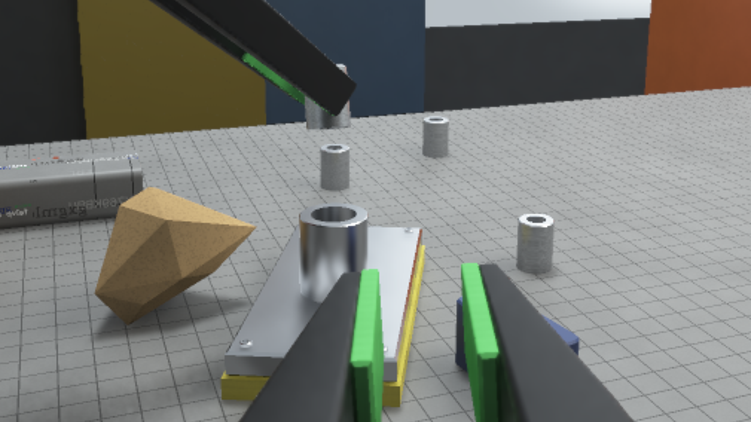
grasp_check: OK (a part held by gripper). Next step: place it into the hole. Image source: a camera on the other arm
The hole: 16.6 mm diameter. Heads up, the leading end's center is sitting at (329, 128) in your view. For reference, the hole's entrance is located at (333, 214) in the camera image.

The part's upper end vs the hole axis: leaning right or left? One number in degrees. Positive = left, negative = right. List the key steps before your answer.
Leading end at (329, 128)
10 mm back along its center line: (326, 100)
If it were straight, that would be at (328, 101)
The difference has a component of 1.9 px left
At about 2.83 px/mm, that's 1.9 / 2.83 = 0.7 mm
Its upper end leans asin(0.7 / 10) = 4° that way, so its leading end points right
Answer: 4

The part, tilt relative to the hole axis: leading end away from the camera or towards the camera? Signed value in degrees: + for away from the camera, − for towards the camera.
-17

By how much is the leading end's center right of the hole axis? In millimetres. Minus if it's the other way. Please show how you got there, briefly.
Leading end at (329, 128), hole at (333, 214)
Gap along the axis ≈ 32.1 mm
Pushed straight in, it lands at (329, 213)
Its miss has a component of 4.0 px left
Scale that way ≈ 2.77 px/mm
Offset = 4.0 / 2.77 = 1.4 mm
Answer: -1.4
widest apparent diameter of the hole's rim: 46 px
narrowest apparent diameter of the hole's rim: 16 px
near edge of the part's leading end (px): (328, 127)
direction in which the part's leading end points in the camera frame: [0.08, 0.99, -0.06]
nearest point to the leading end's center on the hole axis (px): (333, 129)
